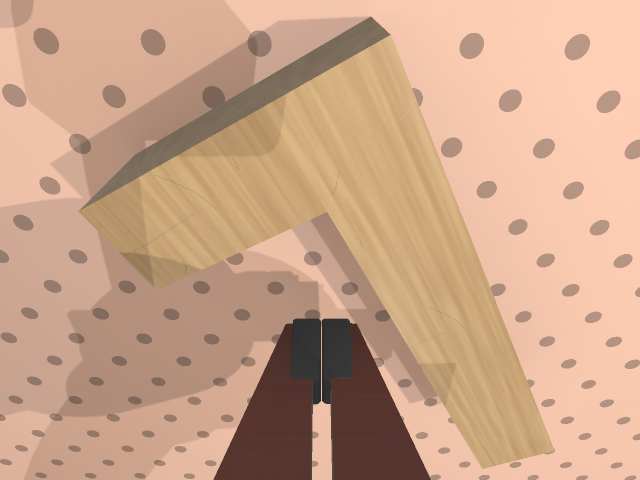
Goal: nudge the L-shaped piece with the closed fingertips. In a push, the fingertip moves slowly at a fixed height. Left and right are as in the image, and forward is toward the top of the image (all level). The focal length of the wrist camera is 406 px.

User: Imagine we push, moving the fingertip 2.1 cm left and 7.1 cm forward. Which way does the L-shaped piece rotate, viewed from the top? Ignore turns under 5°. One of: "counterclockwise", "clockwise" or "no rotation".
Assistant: clockwise
